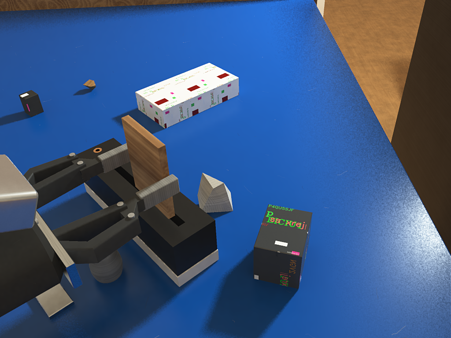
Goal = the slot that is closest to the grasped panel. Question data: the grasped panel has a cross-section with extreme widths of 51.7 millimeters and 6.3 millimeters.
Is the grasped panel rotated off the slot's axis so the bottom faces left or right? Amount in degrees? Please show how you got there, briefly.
Bottom at (154, 200)
50 mm back along its center line: (146, 154)
If it were straight, that would be at (145, 153)
The difference has a component of 0.5 px right
At about 1.31 px/mm, that's 0.5 / 1.31 = 0.4 mm
Its tail end leans asin(0.4 / 50) = 0° that way
Answer: 0°
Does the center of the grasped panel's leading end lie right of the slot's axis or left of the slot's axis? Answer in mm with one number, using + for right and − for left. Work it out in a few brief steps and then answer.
Bottom at (154, 200), slot at (163, 208)
Gap along the axis ≈ 11.4 mm
Pushed straight in, it lands at (156, 210)
Its miss has a component of 7.6 px left
Scale that way ≈ 1.17 px/mm
Offset = 7.6 / 1.17 = 6.5 mm
Answer: -6.5
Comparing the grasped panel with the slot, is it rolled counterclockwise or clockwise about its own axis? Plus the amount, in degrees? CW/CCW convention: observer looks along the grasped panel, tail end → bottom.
clockwise, 2°
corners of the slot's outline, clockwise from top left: (143, 195), (150, 191), (185, 222), (178, 226)
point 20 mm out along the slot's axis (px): (160, 191)
